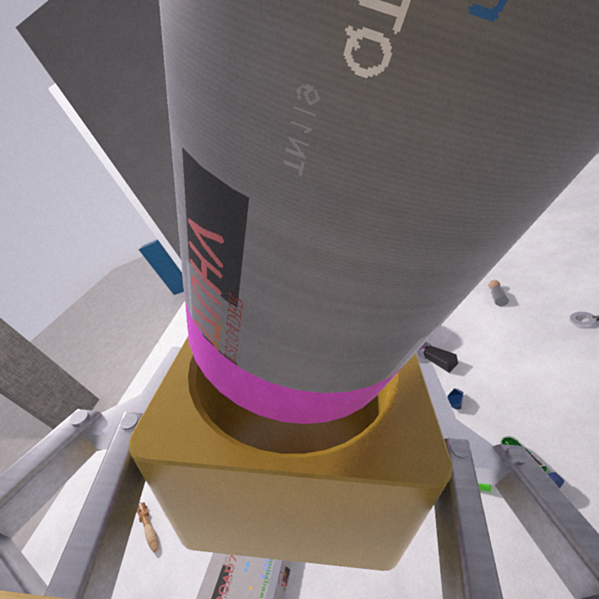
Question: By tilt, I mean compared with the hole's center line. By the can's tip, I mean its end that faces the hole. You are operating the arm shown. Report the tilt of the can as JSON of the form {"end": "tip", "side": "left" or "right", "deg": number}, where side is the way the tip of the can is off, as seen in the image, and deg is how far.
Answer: {"end": "tip", "side": "left", "deg": 11.5}

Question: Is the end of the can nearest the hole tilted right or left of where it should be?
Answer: left

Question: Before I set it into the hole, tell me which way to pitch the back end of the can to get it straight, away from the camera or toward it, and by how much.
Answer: Away from the camera by 12.5°

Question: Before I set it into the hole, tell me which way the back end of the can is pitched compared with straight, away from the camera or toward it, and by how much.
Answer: Toward the camera by 12.5°

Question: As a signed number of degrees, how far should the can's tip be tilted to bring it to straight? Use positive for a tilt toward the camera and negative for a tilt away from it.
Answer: +12.5°
